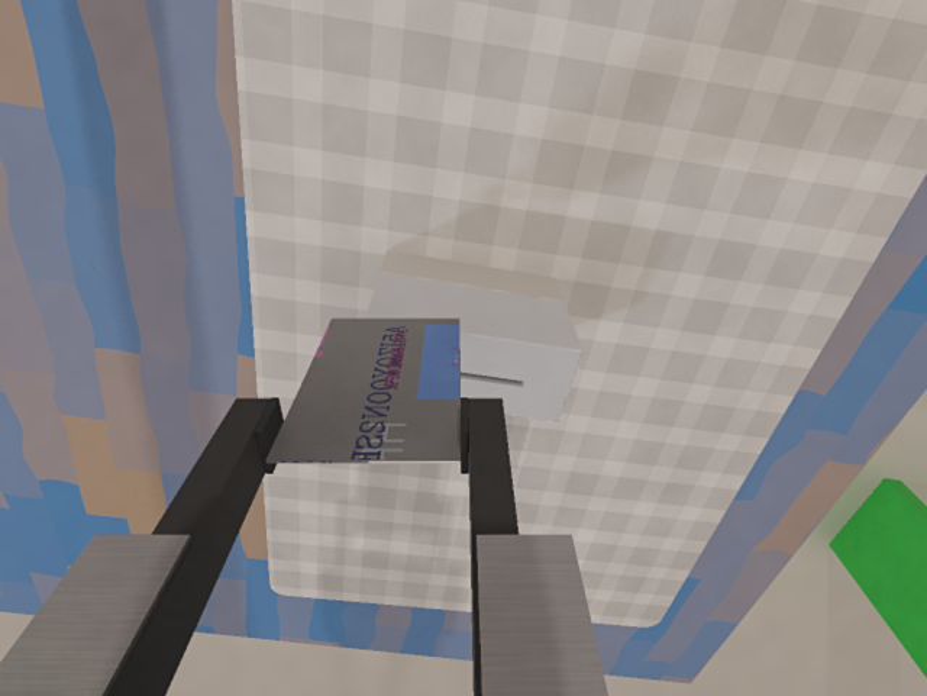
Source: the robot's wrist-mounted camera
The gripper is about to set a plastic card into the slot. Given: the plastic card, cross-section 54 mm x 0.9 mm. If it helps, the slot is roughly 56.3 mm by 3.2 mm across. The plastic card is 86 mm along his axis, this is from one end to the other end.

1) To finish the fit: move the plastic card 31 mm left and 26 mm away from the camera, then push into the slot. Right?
Not yet. That move goes the wrong way. Turn the plastic card 10 degrees clockwise, as seen from its rear end. Move the plastic card 31 mm right and 26 mm away from the camera. Then guide it straight in.
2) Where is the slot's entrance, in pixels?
(463, 375)
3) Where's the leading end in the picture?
(395, 319)
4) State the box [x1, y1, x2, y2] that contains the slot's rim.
[400, 363, 524, 387]
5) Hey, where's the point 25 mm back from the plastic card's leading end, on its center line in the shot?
(389, 349)
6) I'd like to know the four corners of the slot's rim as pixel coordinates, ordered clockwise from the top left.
(401, 363), (524, 381), (523, 387), (400, 369)
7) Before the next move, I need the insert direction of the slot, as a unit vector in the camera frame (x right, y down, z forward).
[0.00, -0.51, 0.86]
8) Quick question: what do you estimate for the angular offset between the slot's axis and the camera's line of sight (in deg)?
34
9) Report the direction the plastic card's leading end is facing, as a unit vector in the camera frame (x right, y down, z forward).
[0.00, -0.51, 0.86]
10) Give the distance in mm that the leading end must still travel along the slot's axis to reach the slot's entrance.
1 mm
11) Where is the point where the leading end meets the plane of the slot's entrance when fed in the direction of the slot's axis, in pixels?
(396, 317)
